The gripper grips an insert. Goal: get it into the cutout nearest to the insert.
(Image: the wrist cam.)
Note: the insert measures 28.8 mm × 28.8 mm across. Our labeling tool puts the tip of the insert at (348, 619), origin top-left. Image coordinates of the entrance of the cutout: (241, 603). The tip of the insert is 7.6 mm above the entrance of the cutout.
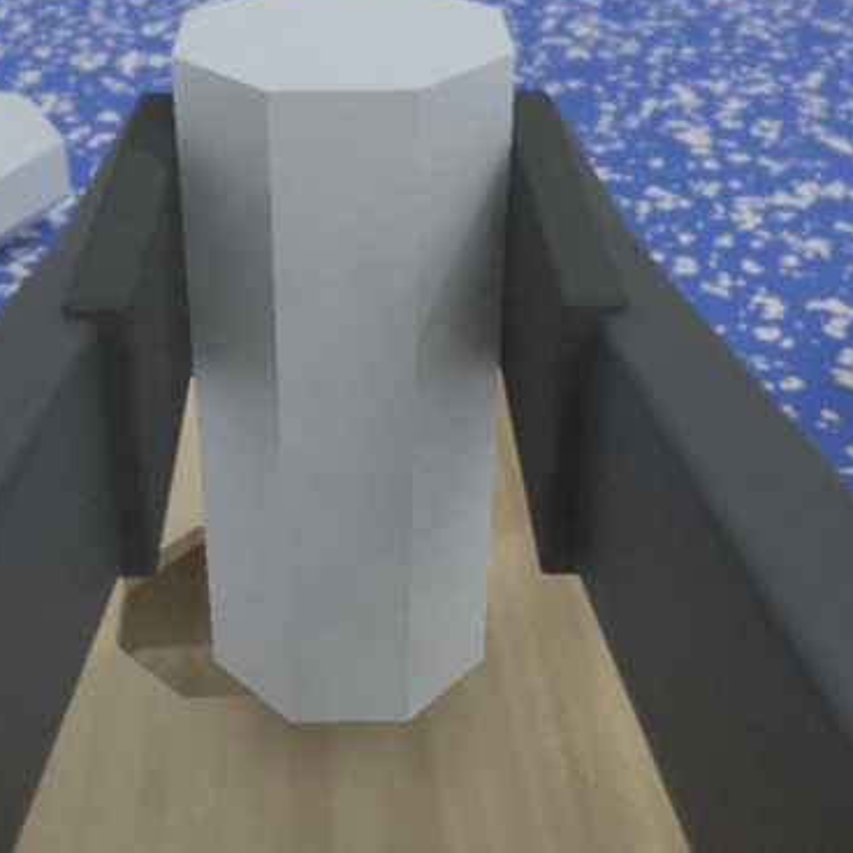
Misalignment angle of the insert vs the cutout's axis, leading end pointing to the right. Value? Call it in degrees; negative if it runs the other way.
0
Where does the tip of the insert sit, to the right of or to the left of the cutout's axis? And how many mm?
12.3 mm right
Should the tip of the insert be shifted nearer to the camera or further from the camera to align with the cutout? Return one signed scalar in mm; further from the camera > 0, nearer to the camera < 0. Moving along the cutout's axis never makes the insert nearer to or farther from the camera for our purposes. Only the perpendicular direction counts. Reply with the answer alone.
11.6
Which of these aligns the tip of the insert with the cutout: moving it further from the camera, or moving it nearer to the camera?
further
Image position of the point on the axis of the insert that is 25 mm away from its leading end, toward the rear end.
(346, 434)
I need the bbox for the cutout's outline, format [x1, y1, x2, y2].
[116, 523, 363, 697]
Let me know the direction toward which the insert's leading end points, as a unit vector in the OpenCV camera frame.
[0.01, 0.89, 0.45]
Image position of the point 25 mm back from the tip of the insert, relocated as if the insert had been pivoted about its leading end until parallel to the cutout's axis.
(346, 434)
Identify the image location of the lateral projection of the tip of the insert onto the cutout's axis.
(238, 554)
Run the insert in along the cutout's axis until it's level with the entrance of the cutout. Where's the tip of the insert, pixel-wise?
(349, 670)
